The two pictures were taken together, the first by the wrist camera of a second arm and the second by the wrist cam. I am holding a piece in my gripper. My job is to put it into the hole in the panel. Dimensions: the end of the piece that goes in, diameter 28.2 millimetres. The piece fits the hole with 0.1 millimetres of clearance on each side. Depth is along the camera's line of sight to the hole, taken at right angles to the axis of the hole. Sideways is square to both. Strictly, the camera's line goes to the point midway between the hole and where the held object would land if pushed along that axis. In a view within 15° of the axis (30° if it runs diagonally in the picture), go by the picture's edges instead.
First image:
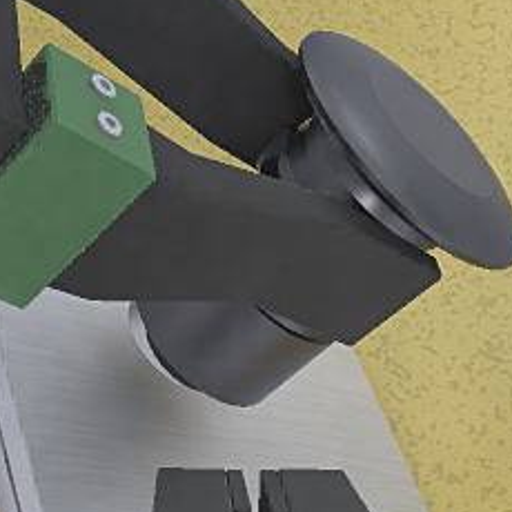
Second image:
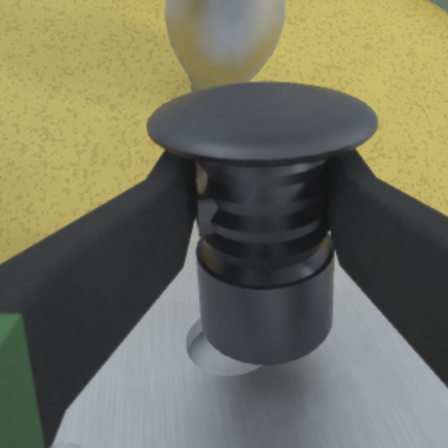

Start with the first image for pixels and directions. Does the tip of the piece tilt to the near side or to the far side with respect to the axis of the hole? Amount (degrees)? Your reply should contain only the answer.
1° to the near side
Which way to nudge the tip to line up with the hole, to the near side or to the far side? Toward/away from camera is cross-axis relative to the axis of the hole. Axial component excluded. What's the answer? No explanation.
far side
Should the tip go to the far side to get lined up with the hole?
yes
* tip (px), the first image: (184, 350)
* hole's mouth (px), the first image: (177, 340)
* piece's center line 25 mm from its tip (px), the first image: (261, 282)
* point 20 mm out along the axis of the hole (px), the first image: (233, 289)
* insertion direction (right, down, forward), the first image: [-0.61, 0.57, 0.56]
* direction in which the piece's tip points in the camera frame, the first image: [-0.62, 0.57, 0.54]
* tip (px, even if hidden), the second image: (267, 332)
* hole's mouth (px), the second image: (231, 338)
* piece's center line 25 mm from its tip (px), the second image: (265, 259)
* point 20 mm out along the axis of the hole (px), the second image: (229, 284)
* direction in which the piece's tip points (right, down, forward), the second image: [0.02, 0.95, 0.31]
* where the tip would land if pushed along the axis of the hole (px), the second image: (267, 351)
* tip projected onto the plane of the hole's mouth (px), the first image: (164, 369)
